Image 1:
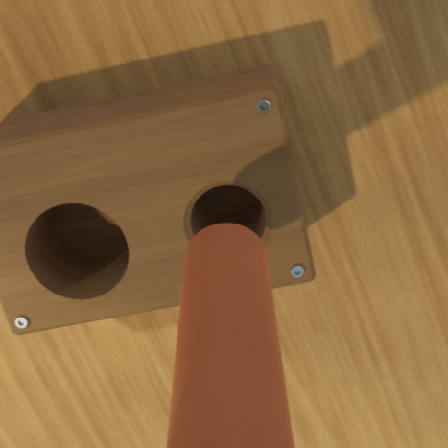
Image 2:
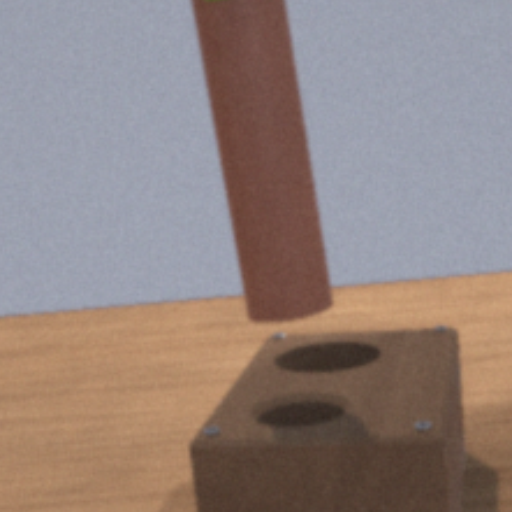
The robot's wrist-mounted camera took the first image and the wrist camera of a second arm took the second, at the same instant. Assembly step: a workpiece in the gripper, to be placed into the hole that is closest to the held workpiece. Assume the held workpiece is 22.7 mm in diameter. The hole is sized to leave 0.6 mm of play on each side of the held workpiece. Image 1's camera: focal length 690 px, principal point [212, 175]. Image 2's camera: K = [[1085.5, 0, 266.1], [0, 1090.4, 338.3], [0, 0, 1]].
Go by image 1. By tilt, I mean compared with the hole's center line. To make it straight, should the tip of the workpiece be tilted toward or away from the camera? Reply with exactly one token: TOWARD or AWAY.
AWAY

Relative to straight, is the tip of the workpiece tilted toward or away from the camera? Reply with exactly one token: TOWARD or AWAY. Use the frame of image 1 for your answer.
TOWARD

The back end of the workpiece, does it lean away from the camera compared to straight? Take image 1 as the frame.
Yes

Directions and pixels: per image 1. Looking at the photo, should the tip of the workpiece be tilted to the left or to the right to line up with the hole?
To the right.
